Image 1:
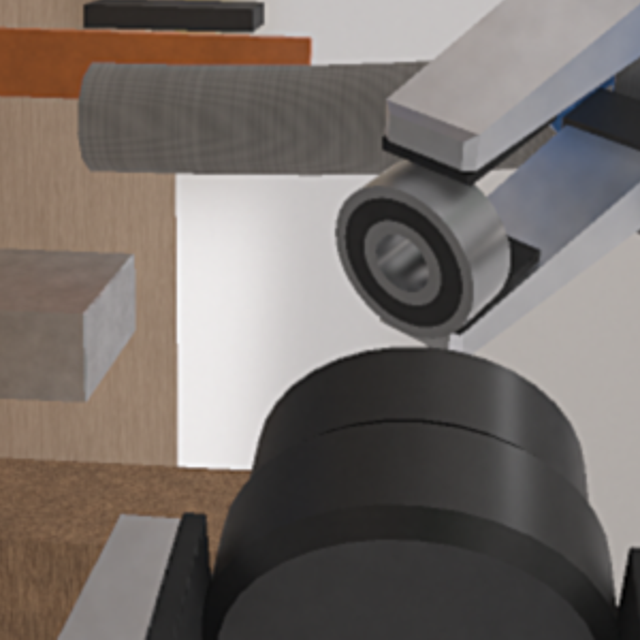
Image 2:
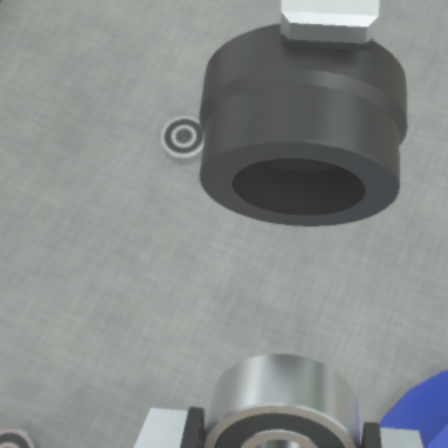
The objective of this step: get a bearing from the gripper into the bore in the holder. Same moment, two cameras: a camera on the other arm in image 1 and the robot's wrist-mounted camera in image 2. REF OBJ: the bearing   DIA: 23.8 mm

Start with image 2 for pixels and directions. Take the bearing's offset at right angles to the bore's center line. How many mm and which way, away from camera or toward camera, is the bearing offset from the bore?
4.0 mm away from the camera.

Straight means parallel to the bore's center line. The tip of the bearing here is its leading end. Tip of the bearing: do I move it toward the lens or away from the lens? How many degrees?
Toward the lens, 33°

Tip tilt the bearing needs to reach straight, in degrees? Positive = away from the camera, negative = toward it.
-33°

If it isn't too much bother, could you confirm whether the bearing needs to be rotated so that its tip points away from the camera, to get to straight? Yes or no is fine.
No
